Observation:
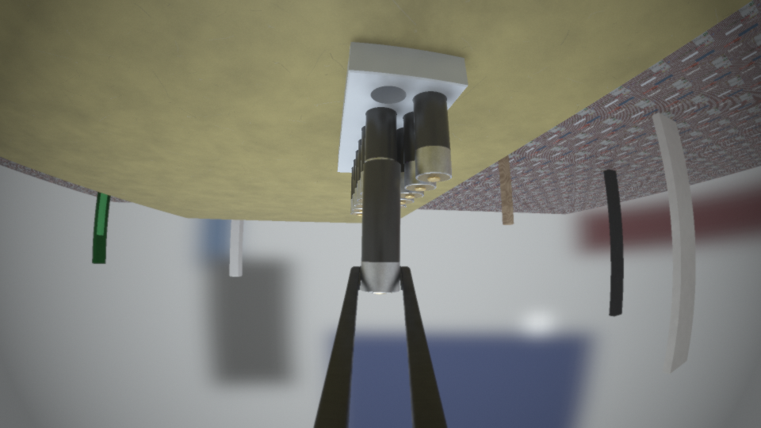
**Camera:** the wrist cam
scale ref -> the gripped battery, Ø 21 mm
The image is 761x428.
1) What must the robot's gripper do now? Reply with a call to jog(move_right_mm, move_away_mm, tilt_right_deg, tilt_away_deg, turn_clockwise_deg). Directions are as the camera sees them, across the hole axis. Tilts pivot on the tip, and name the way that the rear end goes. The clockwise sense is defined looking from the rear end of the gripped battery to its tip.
jog(3.7, -2.7, 0, 0, 0)
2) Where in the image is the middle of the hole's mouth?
(388, 95)
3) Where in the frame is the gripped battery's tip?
(382, 164)
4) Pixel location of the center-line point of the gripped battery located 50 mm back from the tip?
(380, 254)
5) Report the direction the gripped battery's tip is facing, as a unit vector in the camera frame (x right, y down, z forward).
[0.01, -0.99, 0.14]
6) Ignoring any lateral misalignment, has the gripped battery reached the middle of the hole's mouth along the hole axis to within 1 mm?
No
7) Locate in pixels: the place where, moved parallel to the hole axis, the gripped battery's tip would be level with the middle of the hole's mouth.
(382, 97)
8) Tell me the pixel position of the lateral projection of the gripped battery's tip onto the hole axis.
(388, 163)
